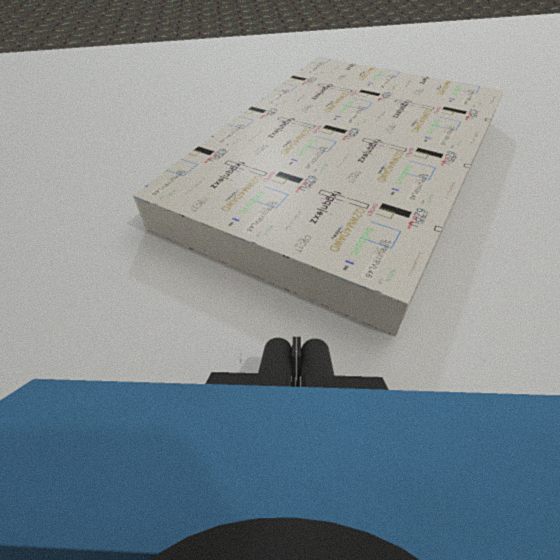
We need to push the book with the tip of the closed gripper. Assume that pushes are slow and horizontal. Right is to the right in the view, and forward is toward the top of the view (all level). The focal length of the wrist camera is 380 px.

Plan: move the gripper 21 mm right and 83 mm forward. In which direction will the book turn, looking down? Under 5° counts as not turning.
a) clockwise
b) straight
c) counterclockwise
b

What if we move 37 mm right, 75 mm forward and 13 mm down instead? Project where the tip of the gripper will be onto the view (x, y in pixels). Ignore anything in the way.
(361, 240)

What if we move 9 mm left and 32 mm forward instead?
(274, 287)

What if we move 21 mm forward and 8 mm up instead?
(294, 293)

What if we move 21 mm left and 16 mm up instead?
(236, 327)
